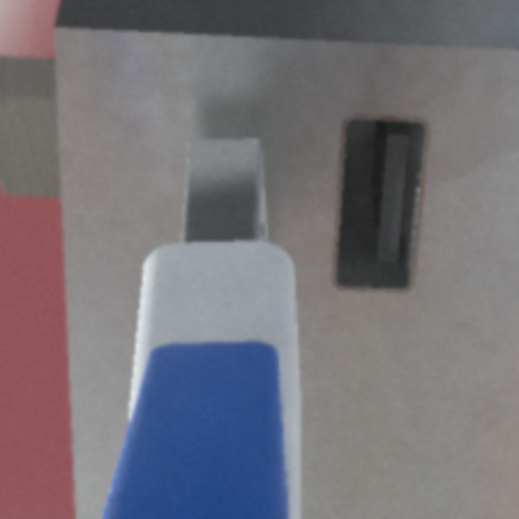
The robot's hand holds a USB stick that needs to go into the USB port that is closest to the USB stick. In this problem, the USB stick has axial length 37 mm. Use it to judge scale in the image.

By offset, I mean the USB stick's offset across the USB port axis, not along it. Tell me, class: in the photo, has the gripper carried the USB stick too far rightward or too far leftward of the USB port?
It has carried it too far leftward.
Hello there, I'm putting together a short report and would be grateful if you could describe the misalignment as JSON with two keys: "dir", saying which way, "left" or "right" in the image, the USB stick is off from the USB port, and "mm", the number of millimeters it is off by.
{"dir": "left", "mm": 10}
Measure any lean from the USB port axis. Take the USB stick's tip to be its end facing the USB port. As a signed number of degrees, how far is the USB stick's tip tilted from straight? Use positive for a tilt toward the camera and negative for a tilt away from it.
+4°
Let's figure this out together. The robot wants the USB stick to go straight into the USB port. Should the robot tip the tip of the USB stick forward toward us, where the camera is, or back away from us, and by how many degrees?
Back away from us, 4 degrees.
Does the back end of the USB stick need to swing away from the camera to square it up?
No
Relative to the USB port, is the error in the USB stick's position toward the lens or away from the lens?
Toward the lens
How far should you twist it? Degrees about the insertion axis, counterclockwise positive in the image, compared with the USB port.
-5
